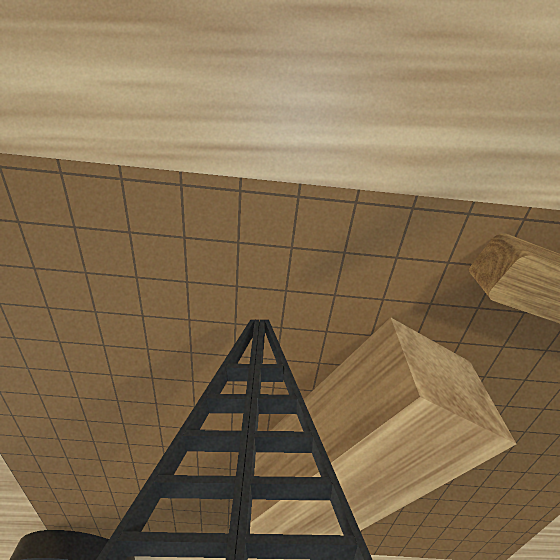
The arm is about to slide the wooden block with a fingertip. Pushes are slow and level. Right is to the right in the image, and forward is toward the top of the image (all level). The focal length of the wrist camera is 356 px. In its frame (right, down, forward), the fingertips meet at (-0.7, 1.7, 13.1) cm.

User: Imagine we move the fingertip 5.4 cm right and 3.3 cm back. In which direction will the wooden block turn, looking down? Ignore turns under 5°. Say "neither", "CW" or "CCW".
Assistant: CW

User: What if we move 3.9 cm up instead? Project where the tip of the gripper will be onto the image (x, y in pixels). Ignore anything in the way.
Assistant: (251, 418)

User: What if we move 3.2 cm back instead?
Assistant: (262, 384)
